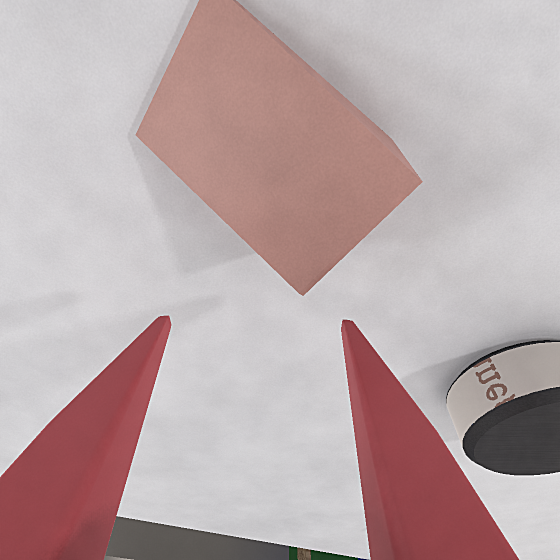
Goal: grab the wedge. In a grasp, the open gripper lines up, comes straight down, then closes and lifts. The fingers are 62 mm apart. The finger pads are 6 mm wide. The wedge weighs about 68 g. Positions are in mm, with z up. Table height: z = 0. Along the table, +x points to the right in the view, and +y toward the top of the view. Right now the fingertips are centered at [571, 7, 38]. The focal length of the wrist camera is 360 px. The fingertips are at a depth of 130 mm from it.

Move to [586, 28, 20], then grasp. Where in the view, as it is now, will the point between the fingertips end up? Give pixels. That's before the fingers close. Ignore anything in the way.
[298, 248]

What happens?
It slips out as the fingers close.

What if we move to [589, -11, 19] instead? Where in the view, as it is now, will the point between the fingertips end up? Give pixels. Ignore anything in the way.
[302, 320]

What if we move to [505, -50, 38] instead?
[120, 408]
